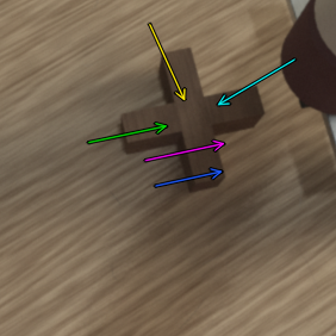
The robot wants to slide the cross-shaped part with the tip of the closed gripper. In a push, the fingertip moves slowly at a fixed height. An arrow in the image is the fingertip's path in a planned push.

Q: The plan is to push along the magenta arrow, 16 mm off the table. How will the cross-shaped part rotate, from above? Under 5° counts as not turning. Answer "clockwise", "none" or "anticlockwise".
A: anticlockwise

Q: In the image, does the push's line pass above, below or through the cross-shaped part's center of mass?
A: Below it

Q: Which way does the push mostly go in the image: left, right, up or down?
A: right

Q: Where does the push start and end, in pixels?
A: From (145, 160) to (223, 143)
